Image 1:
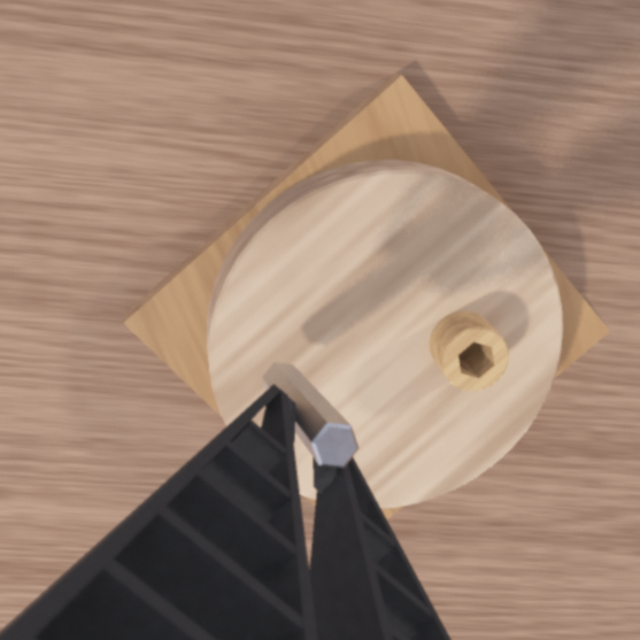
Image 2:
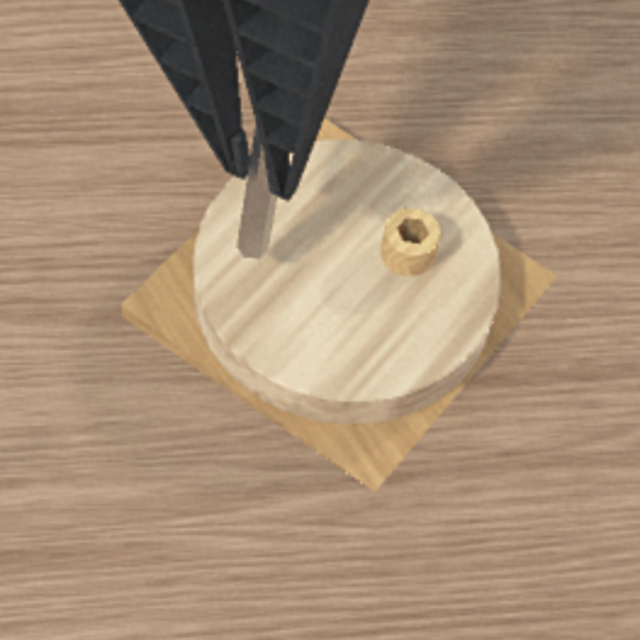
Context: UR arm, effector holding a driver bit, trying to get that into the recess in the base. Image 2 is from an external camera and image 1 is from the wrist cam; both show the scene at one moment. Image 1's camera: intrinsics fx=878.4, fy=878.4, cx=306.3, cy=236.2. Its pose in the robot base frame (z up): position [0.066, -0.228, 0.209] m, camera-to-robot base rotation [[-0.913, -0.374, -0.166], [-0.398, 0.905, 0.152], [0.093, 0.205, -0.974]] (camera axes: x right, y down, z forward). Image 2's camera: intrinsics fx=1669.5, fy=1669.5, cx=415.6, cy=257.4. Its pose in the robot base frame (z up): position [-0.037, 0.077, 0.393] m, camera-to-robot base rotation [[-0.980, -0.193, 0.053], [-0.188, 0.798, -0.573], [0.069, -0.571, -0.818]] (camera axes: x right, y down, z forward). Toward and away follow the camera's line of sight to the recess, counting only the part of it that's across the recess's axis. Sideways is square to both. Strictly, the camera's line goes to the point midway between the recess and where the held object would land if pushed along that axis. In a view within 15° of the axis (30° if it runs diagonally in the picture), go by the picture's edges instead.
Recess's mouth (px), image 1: (476,360)
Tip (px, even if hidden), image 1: (280,379)
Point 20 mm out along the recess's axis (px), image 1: (508,399)
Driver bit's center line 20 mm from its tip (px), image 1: (301,404)
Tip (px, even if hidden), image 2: (252,249)
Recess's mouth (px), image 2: (413,230)
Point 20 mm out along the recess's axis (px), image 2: (422,188)
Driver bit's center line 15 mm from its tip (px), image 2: (258,209)
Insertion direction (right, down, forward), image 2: [-0.13, 0.53, 0.84]
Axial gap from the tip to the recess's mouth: 1.8 mm
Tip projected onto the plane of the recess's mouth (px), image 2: (251,253)
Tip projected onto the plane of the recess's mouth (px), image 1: (279,375)
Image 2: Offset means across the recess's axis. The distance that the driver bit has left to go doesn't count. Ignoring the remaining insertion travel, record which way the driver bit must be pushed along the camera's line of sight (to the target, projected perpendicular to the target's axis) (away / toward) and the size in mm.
Away, 15.3 mm
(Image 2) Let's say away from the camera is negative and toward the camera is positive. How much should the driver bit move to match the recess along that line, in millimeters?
-15.3 mm
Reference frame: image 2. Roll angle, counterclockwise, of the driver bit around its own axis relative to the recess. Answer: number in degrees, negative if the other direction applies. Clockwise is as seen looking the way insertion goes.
6
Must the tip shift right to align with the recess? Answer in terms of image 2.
Yes
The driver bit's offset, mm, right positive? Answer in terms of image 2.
-41.5 mm
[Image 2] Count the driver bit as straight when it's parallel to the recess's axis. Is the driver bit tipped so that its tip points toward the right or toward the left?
Its tip points toward the left.
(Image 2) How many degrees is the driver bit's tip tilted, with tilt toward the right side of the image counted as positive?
-2°
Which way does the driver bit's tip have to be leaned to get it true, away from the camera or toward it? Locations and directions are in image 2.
Away
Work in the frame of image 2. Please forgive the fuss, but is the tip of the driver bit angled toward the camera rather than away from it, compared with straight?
Yes
